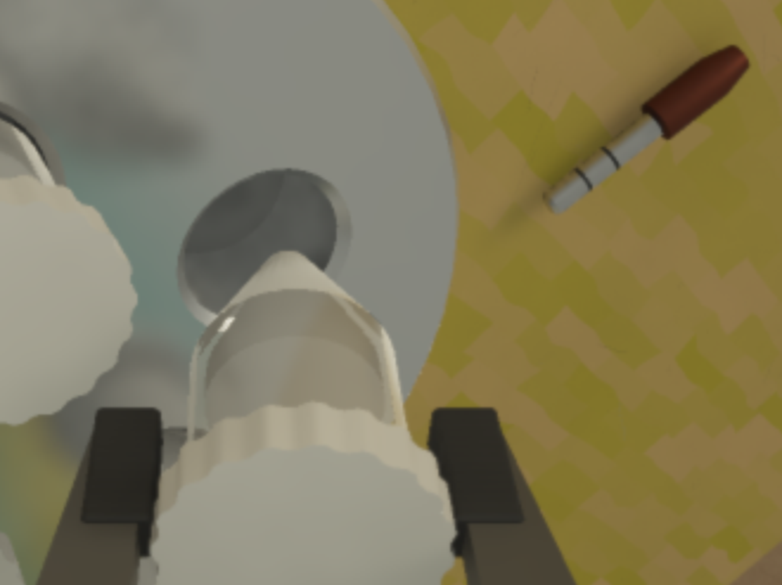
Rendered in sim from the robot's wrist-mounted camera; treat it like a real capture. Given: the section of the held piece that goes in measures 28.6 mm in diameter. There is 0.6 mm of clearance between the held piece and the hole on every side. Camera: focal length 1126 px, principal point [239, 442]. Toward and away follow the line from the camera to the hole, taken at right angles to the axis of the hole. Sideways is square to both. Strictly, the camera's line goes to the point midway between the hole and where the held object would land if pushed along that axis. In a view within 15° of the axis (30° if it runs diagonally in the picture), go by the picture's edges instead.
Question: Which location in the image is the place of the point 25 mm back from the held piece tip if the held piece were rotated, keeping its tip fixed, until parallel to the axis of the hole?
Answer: [357, 362]

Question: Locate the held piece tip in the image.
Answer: [287, 269]

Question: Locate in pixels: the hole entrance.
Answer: [266, 255]

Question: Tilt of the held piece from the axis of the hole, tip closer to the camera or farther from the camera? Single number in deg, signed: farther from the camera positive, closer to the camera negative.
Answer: 12

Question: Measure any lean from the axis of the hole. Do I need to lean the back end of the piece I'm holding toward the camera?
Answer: No.

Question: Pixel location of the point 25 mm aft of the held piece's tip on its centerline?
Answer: [292, 370]

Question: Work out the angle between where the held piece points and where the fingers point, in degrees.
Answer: 0

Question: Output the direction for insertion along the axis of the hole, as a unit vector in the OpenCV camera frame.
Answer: [-0.37, -0.63, 0.68]

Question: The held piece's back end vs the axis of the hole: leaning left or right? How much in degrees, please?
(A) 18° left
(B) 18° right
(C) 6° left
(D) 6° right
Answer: A

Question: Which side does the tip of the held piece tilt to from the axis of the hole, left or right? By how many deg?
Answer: 18° right

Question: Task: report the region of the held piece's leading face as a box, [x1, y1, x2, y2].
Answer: [264, 250, 309, 288]

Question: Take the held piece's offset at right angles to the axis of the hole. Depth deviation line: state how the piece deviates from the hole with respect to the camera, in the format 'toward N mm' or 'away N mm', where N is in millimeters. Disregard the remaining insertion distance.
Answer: toward 13.7 mm

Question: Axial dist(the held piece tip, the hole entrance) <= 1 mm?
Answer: no

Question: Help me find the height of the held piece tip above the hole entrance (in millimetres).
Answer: 22.3

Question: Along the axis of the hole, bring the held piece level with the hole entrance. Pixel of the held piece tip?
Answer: [234, 201]
